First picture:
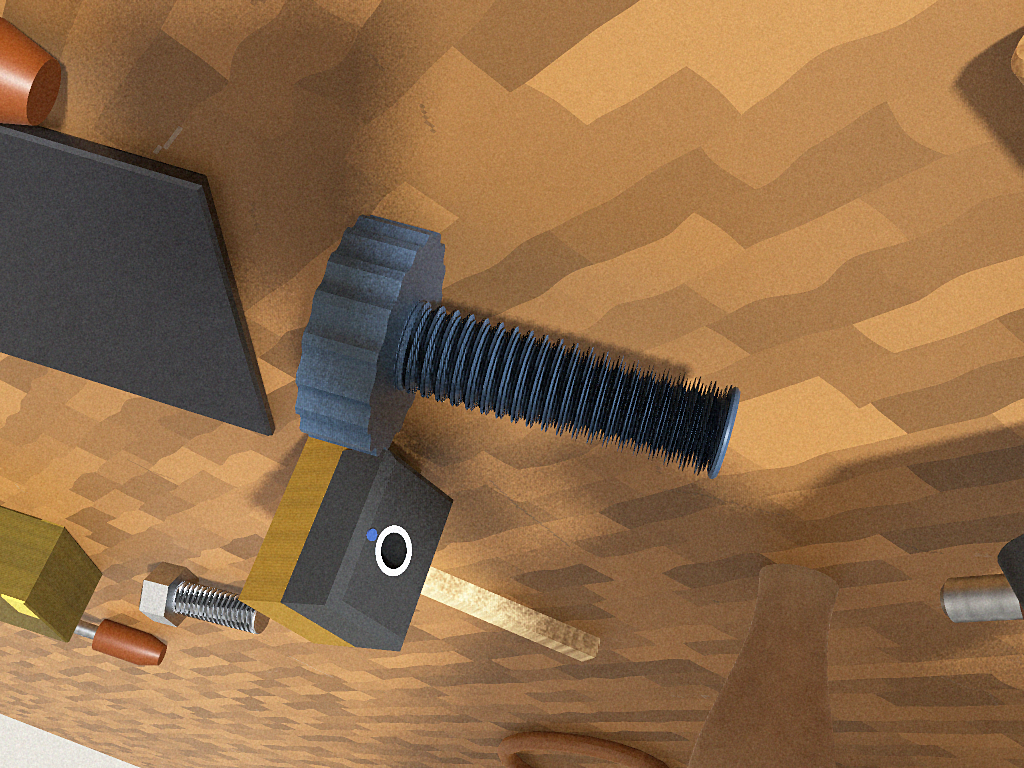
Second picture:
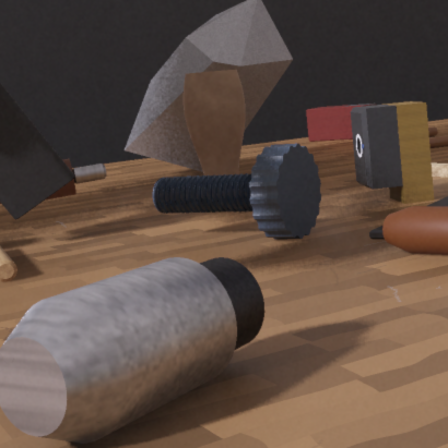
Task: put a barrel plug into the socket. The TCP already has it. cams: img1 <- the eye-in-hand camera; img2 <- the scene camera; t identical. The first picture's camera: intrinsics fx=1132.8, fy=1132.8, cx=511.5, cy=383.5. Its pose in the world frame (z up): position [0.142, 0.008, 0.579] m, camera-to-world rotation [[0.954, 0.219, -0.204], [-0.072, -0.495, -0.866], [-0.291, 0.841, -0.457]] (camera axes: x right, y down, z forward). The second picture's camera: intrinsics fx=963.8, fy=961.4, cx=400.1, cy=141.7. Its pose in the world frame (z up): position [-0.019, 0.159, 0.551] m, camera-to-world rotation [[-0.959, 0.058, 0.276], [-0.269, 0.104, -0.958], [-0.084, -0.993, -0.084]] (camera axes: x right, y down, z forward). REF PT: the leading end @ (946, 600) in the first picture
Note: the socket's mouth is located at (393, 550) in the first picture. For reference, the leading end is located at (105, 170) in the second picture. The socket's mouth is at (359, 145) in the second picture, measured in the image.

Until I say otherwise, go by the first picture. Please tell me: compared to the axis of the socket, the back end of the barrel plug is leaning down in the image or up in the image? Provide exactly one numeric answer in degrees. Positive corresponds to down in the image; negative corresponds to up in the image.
-6.0
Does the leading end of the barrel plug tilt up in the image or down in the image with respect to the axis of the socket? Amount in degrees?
6.0° down
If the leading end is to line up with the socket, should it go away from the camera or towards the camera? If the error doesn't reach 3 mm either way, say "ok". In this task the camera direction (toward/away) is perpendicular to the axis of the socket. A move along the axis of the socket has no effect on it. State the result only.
Towards
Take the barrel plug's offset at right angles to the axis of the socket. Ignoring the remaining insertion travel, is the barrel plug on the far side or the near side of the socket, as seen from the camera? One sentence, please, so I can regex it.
It is on the far side.
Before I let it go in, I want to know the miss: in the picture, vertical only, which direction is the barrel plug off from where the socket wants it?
Down
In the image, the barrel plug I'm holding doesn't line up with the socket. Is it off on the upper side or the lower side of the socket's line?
lower
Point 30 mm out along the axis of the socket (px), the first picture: (533, 553)
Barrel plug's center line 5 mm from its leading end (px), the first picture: (987, 598)
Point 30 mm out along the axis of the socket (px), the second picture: (276, 154)
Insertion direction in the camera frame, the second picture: [0.95, -0.10, 0.28]
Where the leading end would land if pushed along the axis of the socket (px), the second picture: (351, 143)
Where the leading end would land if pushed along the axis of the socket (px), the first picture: (435, 579)
